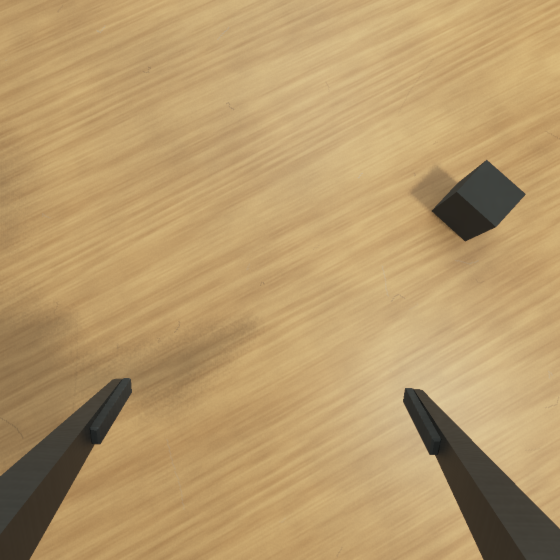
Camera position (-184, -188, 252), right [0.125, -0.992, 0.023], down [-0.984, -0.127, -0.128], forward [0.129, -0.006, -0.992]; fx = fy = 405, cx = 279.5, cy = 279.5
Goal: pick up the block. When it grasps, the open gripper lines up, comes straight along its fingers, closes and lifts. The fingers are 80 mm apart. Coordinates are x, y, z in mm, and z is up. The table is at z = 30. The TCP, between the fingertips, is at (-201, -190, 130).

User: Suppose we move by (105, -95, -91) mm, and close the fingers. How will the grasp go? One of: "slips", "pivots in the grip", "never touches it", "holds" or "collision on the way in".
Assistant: holds
